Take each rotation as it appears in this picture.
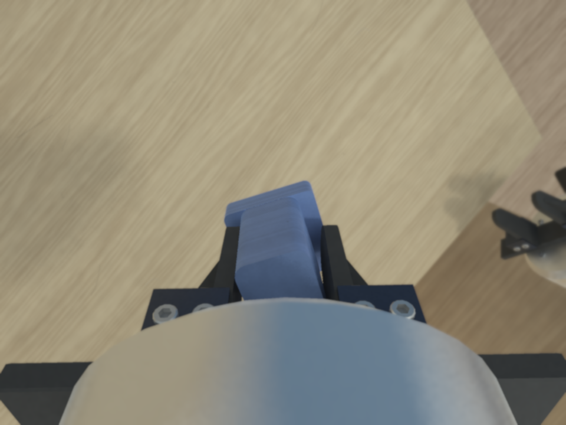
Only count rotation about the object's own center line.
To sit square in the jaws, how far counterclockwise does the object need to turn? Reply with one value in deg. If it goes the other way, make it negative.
-17
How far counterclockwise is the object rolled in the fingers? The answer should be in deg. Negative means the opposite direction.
17
